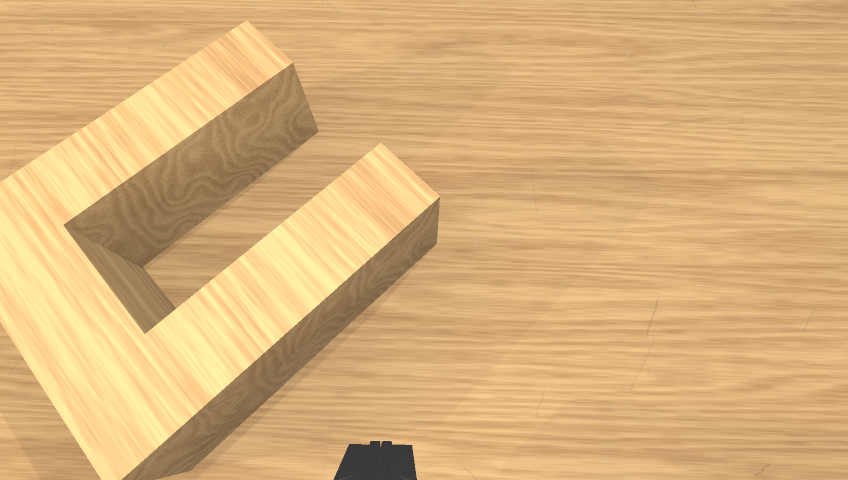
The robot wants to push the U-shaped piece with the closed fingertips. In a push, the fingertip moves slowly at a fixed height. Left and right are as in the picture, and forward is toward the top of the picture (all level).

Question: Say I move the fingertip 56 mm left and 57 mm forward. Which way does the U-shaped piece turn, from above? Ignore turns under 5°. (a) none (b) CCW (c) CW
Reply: a
